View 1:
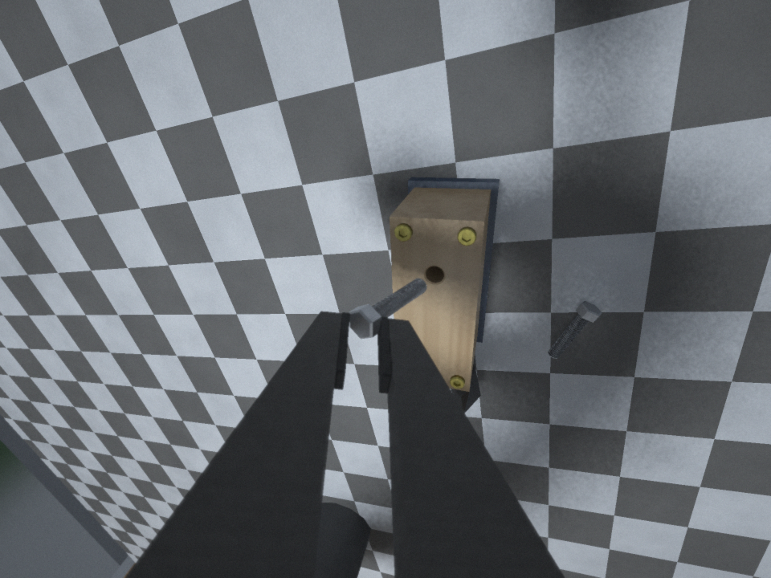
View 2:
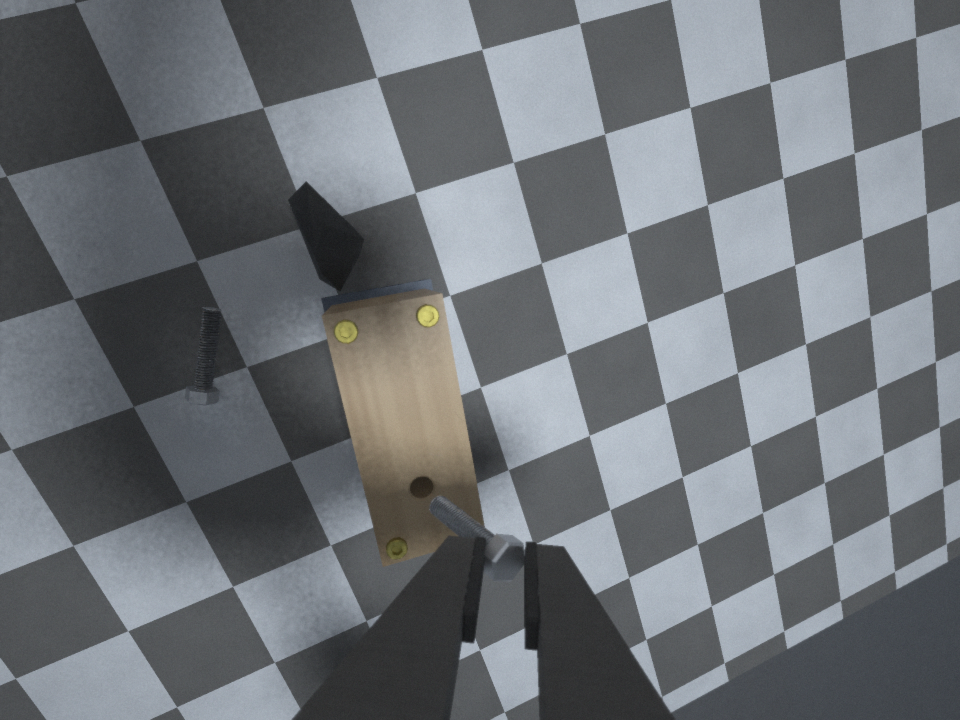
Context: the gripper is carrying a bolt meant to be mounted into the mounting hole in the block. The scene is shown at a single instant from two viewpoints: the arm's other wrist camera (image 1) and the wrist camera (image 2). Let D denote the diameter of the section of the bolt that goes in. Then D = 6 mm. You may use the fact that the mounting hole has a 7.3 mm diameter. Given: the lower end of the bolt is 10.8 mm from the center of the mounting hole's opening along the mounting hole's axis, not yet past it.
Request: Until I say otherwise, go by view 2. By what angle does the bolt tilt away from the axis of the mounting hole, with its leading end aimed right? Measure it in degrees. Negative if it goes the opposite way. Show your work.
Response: Leading end at [437, 504]
30 mm back along its center line: [501, 555]
If it were straight, that would be at [457, 568]
The difference has a component of 46.0 px right
At about 4.34 px/mm, that's 46.0 / 4.34 = 10.6 mm
Its rear end leans asin(10.6 / 30) = 21° that way, so its leading end points left
=> -21
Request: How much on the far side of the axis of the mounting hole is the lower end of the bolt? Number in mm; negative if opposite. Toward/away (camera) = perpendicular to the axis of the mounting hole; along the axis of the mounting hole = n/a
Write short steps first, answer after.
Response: View 2: leading end at [437, 504], mounting hole at [421, 488]
View 1: leading end at [420, 285], mounting hole at [434, 275]
Let g be the gap along the axis, d the offset away from view 2's camera, and s the offset to the right in view 2
s ≈ 3.2 mm
In view 2 it looks 5.8 mm out along the axis: 0.45 g + 0.89 d - 0.02 s = 5.8
In view 1 it looks 5.3 mm out along the axis: 0.49 g - 0.81 d + 0.32 s = 5.3
Solving: g = 10.7 mm, d = 1.2 mm
=> 1.2
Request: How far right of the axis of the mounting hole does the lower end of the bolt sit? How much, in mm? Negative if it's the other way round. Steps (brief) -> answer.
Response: Leading end at [437, 504], mounting hole at [421, 488]
Gap along the axis ≈ 10.8 mm
Pushed straight in, it lands at [432, 488]
Its miss has a component of 10.4 px right
Scale that way ≈ 3.27 px/mm
Offset = 10.4 / 3.27 = 3.2 mm
=> 3.2
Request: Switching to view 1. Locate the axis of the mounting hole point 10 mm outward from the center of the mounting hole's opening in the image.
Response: [429, 287]
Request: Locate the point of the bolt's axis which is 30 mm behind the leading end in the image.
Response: [367, 320]
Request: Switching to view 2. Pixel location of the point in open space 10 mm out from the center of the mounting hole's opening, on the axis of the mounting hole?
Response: [425, 503]
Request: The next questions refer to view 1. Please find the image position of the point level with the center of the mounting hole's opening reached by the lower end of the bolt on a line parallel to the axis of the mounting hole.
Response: [426, 272]
